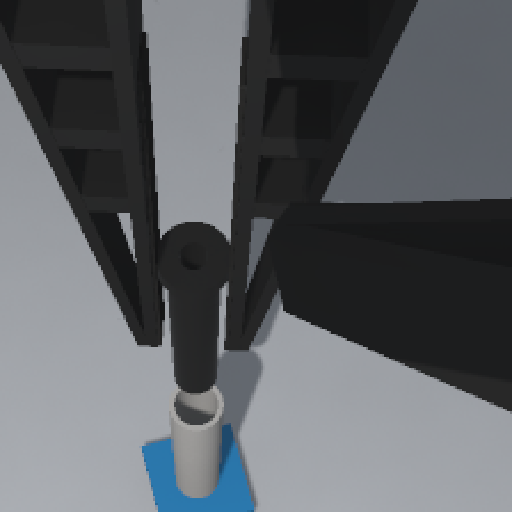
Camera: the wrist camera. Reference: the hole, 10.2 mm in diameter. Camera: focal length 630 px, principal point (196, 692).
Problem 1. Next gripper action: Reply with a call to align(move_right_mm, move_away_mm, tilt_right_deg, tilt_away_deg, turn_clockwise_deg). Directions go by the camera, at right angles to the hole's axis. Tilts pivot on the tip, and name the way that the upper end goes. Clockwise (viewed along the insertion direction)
align(0.0, 0.1, 0, 0, 0)
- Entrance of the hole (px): (196, 404)
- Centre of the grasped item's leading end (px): (195, 374)
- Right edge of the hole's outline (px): (218, 404)
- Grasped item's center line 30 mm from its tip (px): (193, 263)
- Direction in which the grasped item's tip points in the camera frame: [0.01, 0.10, 0.99]
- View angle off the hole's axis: 30°
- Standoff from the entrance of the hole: 11.9 mm
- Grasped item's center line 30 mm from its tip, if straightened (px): (193, 264)
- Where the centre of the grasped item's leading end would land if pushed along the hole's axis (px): (196, 404)
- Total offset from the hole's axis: 0.1 mm
